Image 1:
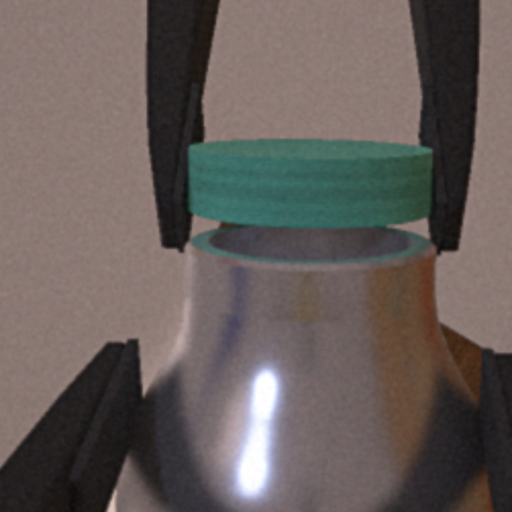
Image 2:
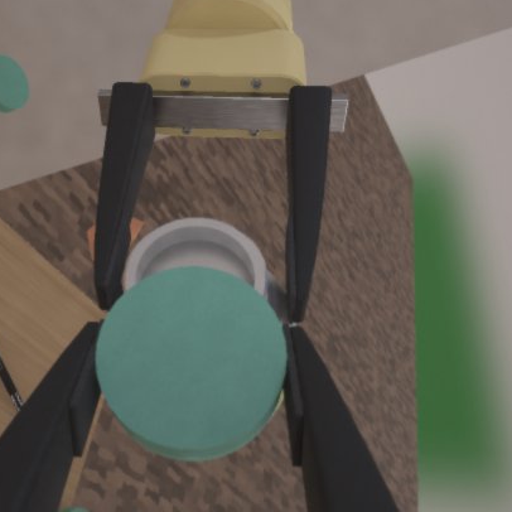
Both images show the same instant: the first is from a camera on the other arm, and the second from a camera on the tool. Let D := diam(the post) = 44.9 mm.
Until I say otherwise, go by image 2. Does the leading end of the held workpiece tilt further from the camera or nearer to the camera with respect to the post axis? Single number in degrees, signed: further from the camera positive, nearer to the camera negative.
0
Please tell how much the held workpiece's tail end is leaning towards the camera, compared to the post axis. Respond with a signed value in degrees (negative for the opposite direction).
0
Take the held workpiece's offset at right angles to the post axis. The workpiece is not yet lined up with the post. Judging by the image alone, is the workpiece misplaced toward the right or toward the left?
Toward the left
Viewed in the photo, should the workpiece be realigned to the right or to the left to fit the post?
Right
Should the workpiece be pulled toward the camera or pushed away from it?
pushed
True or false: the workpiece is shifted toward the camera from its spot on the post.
True
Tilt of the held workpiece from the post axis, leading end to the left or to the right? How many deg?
0 degrees
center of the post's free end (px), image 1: [310, 240]
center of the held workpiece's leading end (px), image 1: [309, 209]
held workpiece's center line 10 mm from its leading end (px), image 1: [310, 162]
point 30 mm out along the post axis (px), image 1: [311, 72]
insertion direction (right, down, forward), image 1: [-0.01, 1.00, 0.10]
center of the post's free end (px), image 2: [194, 276]
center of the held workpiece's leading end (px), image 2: [192, 367]
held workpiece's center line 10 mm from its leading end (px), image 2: [190, 354]
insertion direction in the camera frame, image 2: [0.08, 0.56, 0.82]
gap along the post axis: 1 mm
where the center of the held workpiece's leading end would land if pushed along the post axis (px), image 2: [192, 368]
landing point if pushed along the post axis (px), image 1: [309, 215]
